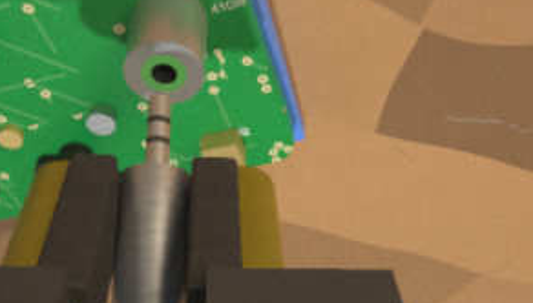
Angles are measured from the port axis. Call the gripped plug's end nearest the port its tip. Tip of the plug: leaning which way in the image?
Left

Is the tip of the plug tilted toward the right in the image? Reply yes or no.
no

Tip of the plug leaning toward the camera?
Yes

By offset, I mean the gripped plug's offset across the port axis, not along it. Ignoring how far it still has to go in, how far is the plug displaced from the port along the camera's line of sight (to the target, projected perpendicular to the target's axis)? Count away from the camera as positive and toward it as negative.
-0.9 mm

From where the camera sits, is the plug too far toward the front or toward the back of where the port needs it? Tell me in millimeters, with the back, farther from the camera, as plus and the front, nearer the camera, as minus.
-0.9 mm
